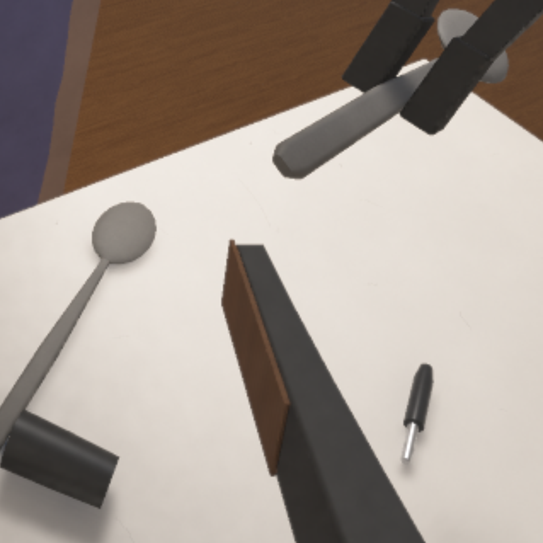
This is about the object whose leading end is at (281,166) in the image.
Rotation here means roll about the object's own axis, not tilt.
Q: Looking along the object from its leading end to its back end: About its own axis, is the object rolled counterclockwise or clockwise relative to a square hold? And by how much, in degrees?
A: 21° clockwise
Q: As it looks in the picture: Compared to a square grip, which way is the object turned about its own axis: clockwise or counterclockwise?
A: clockwise
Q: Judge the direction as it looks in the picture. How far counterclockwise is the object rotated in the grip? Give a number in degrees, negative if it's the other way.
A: -21
